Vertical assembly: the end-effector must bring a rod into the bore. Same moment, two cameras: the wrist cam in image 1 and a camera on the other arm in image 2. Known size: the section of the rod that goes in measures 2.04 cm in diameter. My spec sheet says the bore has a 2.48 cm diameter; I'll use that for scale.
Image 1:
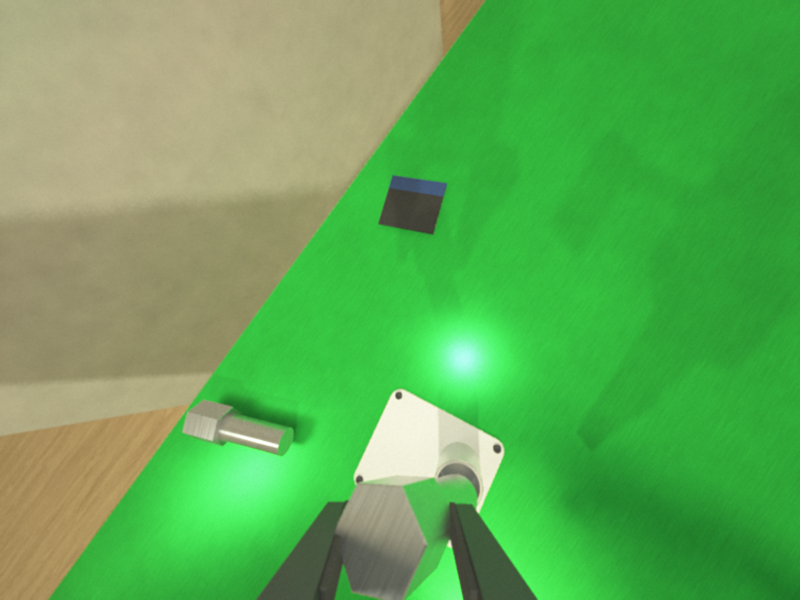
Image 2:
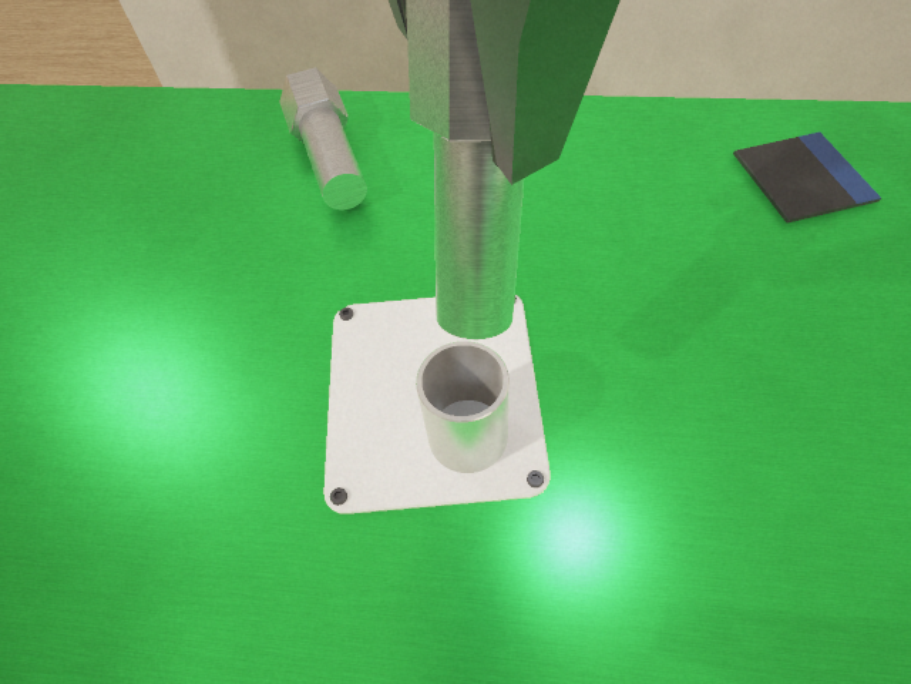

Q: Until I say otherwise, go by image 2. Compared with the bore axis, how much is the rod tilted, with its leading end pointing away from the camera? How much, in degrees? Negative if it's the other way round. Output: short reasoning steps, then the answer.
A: If it were straight, the rod would be seen about 36° from end-on
It's seen about 55° from end-on
Its tail end leans 55 - 36 = 19° away from the camera, so its leading end points towards the camera
Answer: -19

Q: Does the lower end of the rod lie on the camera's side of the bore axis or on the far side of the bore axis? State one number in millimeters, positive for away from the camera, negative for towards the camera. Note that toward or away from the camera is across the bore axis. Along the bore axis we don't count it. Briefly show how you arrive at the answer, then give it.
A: Image 2: leading end at [474, 316], bore at [462, 379]
Image 1: leading end at [456, 497], bore at [458, 486]
Let g be the gap along the axis, d the offset away from image 2's camera, and s the offset to the right in image 2
s ≈ 4.8 mm
In image 2 it looks 16.3 mm out along the axis: 0.5 g + 0.87 d - 0.02 s = 16.3
In image 1 it looks 4.9 mm out along the axis: 0.34 g - 0.35 d - 0.87 s = 4.9
Solving: g = 29.0 mm, d = 2.2 mm
Answer: 2.2

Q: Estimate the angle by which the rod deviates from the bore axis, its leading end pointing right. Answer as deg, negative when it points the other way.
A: -5
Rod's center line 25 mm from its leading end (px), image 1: [440, 505]
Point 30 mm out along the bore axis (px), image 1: [456, 510]
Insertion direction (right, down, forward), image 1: [0.20, 0.18, 0.96]
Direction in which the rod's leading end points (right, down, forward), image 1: [0.43, 0.37, 0.82]
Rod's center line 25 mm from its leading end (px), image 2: [477, 231]
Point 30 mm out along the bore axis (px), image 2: [456, 322]
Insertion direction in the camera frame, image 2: [0.05, 0.56, 0.83]
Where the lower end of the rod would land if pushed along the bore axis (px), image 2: [477, 371]
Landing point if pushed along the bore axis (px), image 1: [457, 476]
